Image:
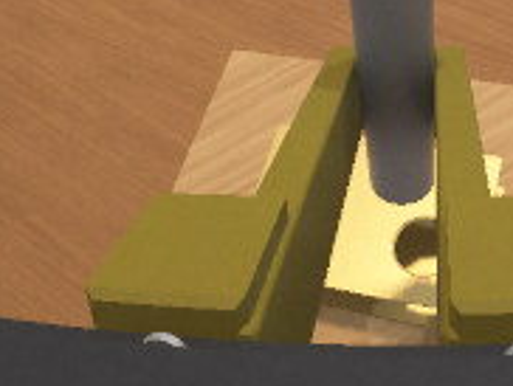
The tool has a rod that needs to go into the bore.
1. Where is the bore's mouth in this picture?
(424, 245)
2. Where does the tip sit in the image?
(402, 181)
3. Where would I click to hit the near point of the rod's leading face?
(408, 202)
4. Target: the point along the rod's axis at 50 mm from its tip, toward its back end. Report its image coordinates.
(395, 59)
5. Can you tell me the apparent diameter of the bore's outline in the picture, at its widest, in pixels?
62 px
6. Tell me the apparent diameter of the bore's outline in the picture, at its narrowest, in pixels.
56 px
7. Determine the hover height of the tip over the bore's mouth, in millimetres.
57.8 mm
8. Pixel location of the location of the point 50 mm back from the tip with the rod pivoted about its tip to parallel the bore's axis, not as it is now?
(372, 79)
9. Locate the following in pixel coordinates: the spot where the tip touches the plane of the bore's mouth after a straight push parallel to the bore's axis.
(425, 258)
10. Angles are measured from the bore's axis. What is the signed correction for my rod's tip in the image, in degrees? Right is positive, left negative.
7°
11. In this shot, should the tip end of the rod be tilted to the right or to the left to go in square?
It should be tilted to the right.
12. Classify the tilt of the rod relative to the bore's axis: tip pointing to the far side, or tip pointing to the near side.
Near side
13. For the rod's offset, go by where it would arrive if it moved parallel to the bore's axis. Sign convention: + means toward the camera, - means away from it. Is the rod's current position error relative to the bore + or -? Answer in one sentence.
The error is +.
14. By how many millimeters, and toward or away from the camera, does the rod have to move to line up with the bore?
4.7 mm away from the camera.
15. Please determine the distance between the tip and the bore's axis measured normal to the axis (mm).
4.8 mm
